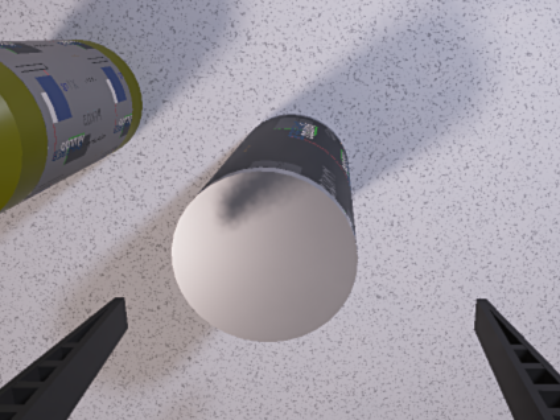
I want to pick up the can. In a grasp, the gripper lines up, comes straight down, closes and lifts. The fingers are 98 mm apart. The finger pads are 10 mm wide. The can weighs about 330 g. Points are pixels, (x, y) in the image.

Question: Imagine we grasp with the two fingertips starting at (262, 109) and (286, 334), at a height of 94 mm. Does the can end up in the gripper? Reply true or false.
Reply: true
